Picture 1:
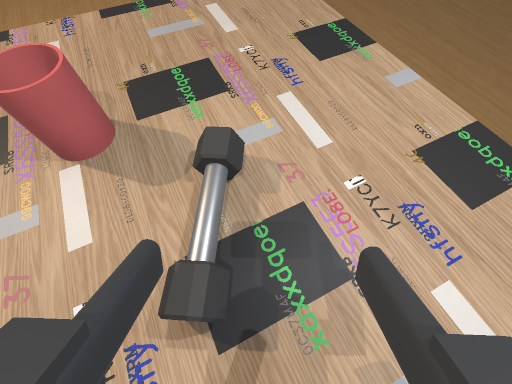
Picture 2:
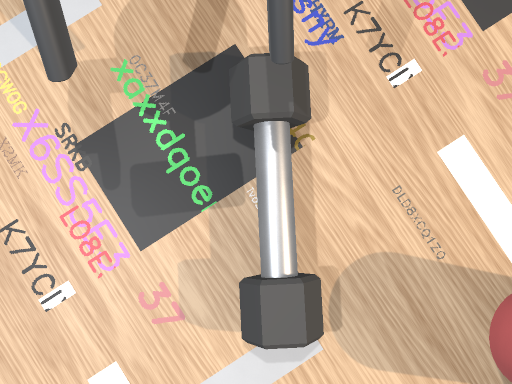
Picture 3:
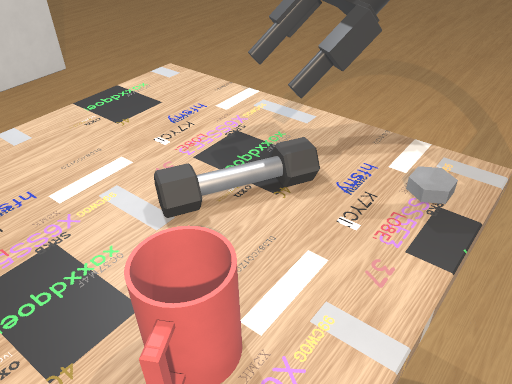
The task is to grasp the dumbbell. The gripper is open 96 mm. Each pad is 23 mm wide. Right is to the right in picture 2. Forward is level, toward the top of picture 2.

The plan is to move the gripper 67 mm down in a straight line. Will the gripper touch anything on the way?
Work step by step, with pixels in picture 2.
Path of the gripper's tip: (172, 64) to (189, 98)
Height above the table: 114 mm to 47 mm
After 60 mm, a finger hits the dumbbell at (274, 79).
Answer: Yes.
